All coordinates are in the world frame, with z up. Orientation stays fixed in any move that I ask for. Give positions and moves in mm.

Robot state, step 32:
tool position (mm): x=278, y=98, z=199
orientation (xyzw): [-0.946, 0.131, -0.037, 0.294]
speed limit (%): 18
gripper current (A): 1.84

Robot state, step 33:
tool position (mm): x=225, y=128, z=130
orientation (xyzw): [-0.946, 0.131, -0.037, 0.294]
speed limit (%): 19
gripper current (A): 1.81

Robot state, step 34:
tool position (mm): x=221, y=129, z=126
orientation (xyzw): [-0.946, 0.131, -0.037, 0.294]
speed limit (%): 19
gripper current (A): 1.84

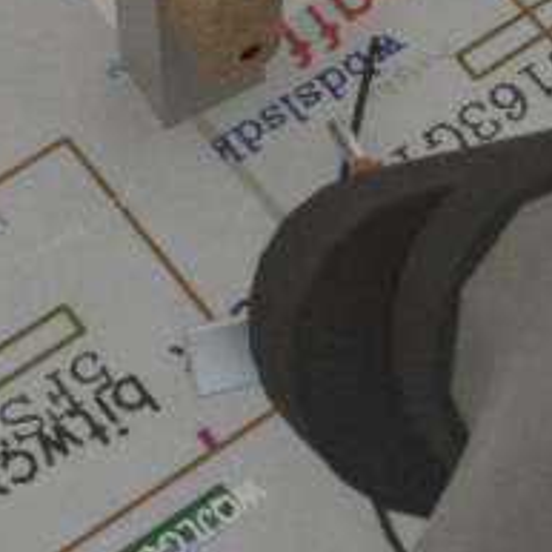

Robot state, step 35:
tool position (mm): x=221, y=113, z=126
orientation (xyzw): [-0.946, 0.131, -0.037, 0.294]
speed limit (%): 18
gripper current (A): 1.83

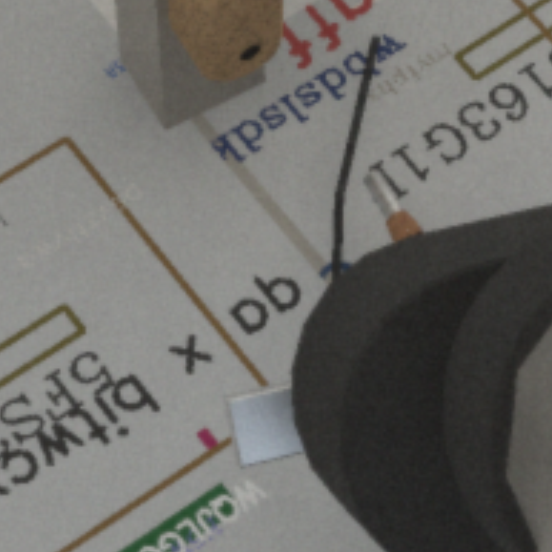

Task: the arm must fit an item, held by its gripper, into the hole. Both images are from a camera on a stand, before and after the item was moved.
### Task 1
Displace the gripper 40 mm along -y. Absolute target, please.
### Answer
x=221, y=73, z=126

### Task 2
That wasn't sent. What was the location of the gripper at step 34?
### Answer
x=221, y=129, z=126
